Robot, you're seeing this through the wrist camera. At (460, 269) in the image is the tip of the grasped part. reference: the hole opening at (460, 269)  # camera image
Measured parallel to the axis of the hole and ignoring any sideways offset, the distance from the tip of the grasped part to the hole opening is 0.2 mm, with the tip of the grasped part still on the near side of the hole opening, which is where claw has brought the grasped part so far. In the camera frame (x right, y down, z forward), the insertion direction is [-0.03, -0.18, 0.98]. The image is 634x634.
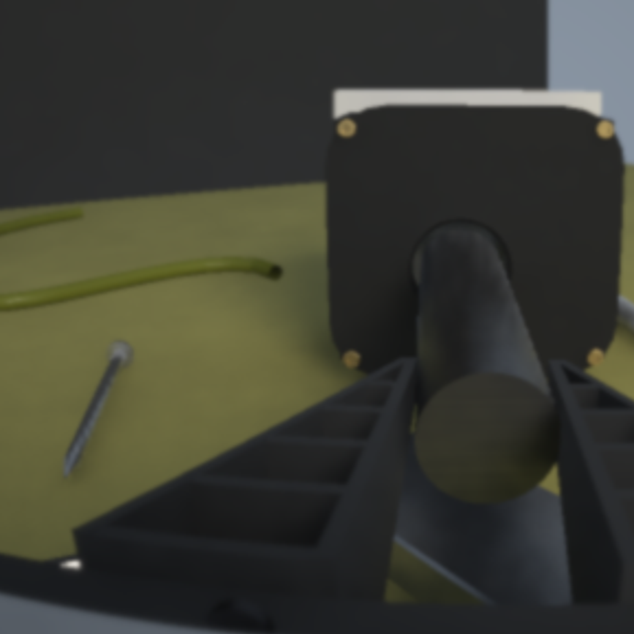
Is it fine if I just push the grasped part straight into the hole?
Yes. It's lined up and straight, so push it straight in.
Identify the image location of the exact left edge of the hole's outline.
(412, 270)
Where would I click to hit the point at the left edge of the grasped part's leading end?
(420, 269)
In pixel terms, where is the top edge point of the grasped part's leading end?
(460, 229)
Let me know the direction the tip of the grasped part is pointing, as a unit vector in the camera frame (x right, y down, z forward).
[-0.03, -0.19, 0.98]
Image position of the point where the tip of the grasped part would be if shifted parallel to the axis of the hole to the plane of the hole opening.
(460, 268)
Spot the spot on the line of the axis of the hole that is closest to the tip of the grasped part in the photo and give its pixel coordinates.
(460, 270)
